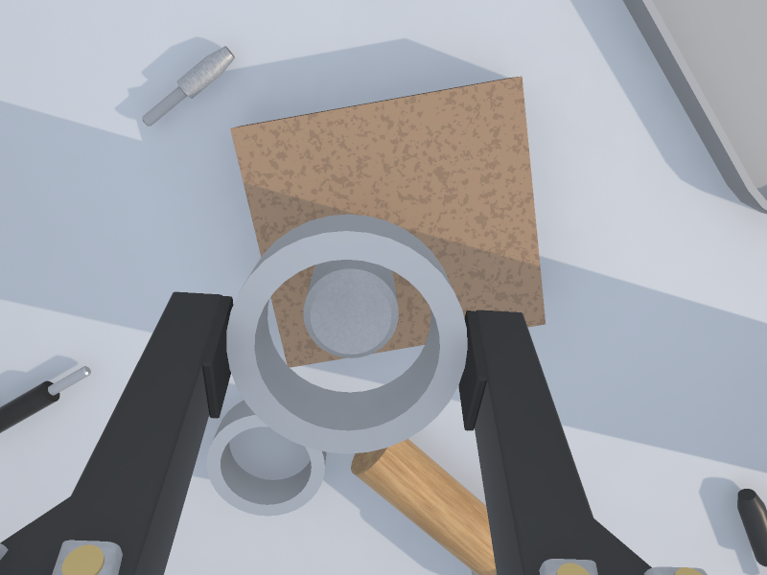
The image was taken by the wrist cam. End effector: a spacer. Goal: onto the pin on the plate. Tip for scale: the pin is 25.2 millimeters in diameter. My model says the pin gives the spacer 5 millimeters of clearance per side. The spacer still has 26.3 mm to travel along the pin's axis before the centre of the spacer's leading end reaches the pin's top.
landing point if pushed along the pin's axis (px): [352, 282]

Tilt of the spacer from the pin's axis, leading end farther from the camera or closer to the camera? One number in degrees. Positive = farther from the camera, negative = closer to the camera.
0
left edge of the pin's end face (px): [310, 314]
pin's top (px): [350, 317]
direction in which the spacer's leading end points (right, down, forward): [-0.03, -0.30, 0.95]
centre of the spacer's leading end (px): [349, 318]
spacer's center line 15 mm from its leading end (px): [347, 346]
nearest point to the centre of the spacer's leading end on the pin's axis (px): [348, 358]

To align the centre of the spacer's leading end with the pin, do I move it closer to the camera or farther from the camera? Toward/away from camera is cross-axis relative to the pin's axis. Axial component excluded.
farther
